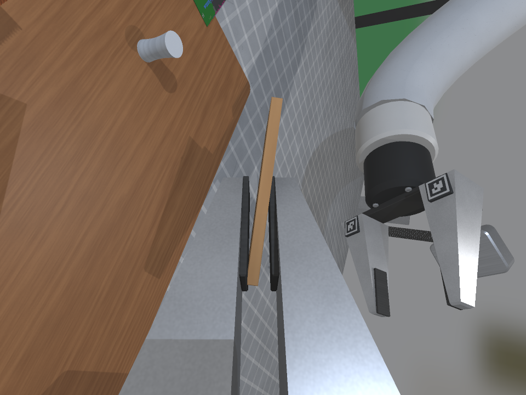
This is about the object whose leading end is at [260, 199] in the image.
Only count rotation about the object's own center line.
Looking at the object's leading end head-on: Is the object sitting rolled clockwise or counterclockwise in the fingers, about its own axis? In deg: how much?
Counterclockwise, 8°

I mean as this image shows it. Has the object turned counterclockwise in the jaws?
No

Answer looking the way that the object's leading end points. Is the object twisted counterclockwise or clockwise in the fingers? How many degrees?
Clockwise, 8°

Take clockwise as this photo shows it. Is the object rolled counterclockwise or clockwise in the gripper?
Clockwise
